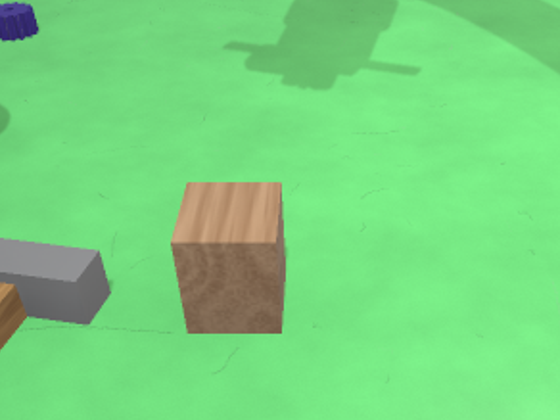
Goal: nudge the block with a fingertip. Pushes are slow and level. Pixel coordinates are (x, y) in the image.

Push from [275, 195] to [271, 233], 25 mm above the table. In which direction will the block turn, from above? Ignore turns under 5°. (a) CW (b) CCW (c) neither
a
